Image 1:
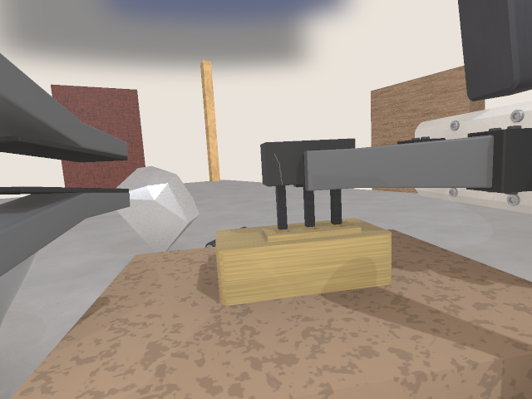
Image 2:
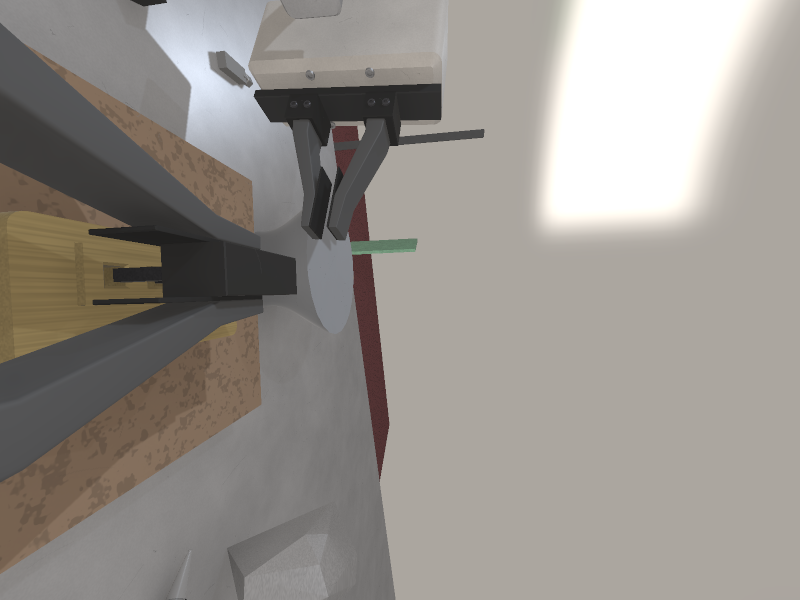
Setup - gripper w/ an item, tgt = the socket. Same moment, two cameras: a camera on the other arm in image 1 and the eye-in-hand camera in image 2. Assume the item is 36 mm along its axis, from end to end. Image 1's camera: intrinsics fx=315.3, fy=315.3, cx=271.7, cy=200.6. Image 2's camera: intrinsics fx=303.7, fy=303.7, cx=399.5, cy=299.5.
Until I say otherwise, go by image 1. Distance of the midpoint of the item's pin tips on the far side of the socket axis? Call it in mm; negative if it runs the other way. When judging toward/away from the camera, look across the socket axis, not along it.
0.0
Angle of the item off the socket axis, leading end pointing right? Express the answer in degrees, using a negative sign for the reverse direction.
0
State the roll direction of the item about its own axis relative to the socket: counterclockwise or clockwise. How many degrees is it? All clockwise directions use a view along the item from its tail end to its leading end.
0°
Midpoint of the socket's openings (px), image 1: (309, 228)
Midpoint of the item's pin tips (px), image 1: (309, 226)
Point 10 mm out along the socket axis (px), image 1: (309, 205)
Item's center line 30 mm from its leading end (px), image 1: (307, 155)
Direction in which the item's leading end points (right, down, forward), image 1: [0.05, 0.99, 0.13]
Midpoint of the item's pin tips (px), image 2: (159, 277)
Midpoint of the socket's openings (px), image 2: (157, 277)
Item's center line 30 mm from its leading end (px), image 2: (250, 273)
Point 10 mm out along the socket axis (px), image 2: (186, 276)
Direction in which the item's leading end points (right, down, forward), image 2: [-0.99, 0.03, 0.12]
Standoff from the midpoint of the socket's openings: 0.9 mm
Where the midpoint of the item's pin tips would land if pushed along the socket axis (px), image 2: (157, 277)
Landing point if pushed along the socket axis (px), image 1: (309, 228)
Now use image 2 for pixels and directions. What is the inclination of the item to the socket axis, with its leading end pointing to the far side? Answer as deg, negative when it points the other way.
0
